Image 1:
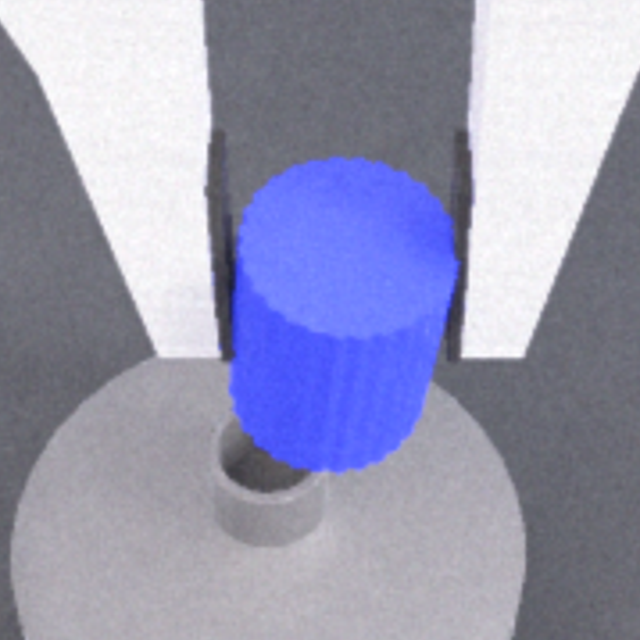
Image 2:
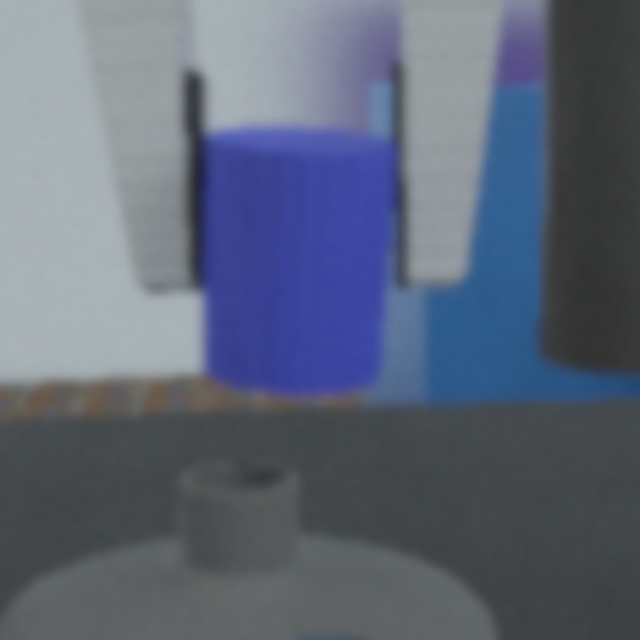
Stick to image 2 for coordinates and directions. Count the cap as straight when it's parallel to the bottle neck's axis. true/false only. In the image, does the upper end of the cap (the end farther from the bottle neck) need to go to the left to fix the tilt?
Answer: true
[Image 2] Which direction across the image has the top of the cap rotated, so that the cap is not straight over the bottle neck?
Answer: Right
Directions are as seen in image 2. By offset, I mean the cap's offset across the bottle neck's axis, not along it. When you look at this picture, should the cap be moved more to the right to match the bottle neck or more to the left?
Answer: left
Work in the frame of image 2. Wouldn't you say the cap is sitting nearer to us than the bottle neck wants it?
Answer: Yes
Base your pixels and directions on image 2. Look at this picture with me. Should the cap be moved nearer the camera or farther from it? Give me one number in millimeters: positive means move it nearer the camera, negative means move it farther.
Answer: -1.4 mm
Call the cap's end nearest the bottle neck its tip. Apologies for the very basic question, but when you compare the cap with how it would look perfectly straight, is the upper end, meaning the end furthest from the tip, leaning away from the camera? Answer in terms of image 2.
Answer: No
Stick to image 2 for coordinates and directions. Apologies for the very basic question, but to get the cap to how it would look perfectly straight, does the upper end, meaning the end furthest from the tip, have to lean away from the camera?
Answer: Yes
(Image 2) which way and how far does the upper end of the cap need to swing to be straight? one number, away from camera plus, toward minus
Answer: +5.4°
